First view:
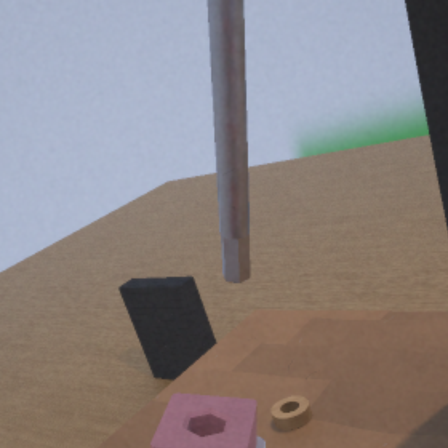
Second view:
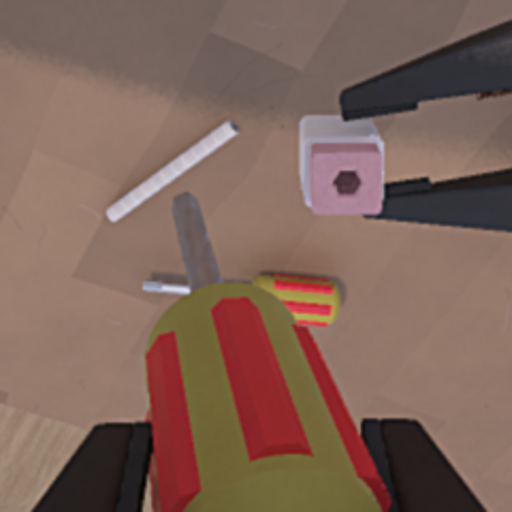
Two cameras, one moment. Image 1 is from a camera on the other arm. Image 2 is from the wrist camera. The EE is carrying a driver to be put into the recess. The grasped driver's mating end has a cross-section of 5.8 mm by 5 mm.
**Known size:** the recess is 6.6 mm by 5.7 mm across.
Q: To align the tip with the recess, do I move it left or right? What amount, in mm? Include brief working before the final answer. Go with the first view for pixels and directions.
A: Tip at (236, 277), recess at (206, 421)
Gap along the axis ≈ 10.5 mm
Pushed straight in, it lands at (236, 325)
Its miss has a component of 31.1 px right
Scale that way ≈ 5.56 px/mm
Offset = 31.1 / 5.56 = 5.6 mm
Answer: Left, 5.6 mm

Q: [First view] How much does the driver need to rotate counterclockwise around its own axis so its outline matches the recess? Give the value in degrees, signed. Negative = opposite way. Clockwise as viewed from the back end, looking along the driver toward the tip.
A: -20

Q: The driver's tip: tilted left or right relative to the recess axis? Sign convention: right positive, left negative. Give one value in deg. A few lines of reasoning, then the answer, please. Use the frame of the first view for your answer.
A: Tip at (236, 277)
30 mm back along its center line: (230, 129)
If it were straight, that would be at (235, 122)
The difference has a component of 5.8 px left
At about 5.64 px/mm, that's 5.8 / 5.64 = 1.0 mm
Its back end leans asin(1.0 / 30) = 2° that way, so its tip points right
Answer: 2

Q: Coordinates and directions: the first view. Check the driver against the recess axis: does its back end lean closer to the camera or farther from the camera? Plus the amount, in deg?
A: Closer, 10°

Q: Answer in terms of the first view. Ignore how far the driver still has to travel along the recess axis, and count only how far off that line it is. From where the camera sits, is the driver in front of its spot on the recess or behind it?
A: behind

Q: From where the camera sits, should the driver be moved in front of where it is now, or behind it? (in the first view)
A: in front
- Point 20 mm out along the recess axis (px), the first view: (203, 304)
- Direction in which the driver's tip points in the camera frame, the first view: [0.06, 0.85, 0.53]
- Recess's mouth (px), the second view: (347, 183)
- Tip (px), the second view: (184, 203)
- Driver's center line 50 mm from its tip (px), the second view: (214, 317)
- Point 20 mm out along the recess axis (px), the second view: (357, 217)
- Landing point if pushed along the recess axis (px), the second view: (188, 186)
